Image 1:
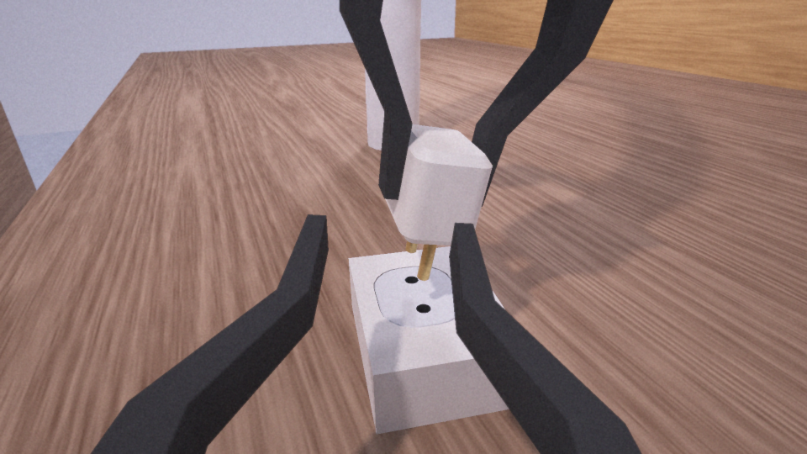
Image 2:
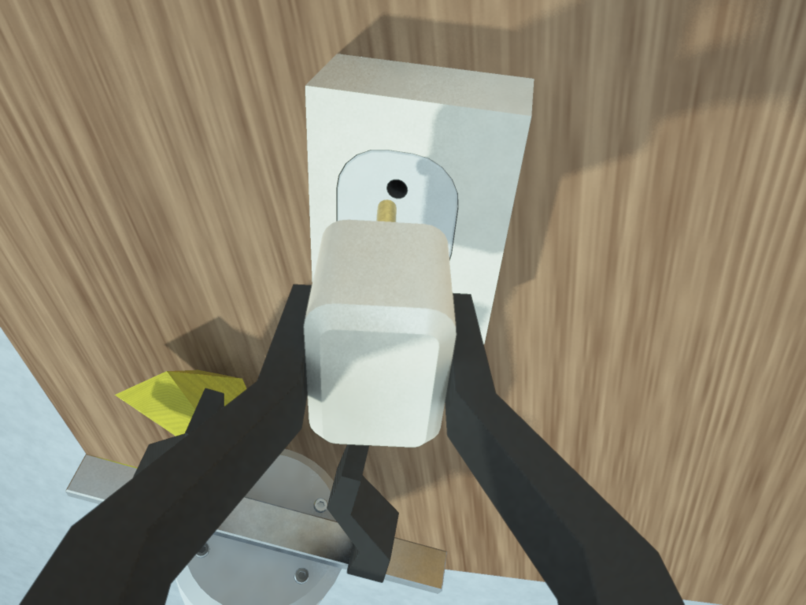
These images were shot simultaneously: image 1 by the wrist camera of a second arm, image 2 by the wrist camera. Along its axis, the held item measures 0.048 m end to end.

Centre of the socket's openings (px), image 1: (417, 293)
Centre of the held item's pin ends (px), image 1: (416, 264)
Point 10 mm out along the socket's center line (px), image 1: (417, 271)
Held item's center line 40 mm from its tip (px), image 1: (438, 161)
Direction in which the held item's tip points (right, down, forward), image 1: [-0.18, 0.89, 0.43]
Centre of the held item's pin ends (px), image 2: (385, 241)
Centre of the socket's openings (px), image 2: (394, 222)
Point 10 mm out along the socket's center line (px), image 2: (386, 243)
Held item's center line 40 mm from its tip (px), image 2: (378, 361)
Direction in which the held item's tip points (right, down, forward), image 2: [0.01, -0.64, 0.77]
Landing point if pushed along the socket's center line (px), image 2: (395, 216)
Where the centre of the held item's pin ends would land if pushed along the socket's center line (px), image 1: (416, 291)

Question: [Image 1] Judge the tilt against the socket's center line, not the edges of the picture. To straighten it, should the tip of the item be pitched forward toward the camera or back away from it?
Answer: The tip should be pitched back away from the camera.

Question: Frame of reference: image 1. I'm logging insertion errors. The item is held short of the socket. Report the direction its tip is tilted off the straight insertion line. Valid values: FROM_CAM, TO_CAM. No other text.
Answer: TO_CAM

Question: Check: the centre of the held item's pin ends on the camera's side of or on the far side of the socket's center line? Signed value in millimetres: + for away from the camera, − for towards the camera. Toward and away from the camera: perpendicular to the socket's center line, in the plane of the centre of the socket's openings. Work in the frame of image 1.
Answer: +1.7

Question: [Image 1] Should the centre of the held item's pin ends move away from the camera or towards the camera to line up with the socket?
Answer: Towards

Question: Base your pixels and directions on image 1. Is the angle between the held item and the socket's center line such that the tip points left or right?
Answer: Left
